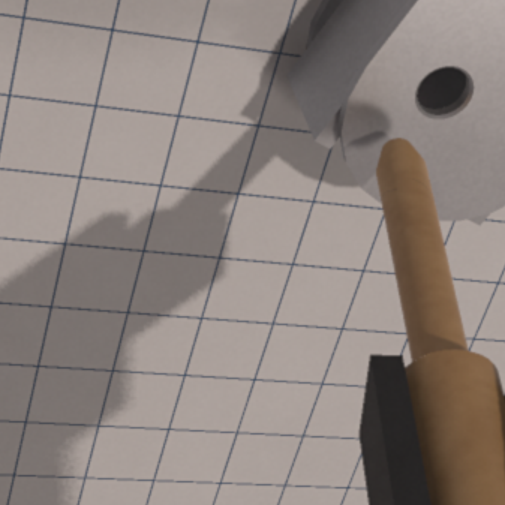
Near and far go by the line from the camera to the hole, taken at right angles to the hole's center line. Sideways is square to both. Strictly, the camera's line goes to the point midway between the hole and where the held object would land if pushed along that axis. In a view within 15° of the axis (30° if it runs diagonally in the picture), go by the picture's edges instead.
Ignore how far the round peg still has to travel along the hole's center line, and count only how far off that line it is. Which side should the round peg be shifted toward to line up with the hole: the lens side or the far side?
the lens side
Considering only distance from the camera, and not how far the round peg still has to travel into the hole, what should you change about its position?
Move it closer to the camera
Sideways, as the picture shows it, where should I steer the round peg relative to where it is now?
Further right
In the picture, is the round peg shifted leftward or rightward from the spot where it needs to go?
It's shifted leftward.
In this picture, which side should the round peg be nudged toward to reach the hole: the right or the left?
It should be nudged toward the right.
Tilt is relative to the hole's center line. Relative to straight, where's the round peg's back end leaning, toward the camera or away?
It's leaning away from the camera.
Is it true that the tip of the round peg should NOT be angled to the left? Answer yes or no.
no
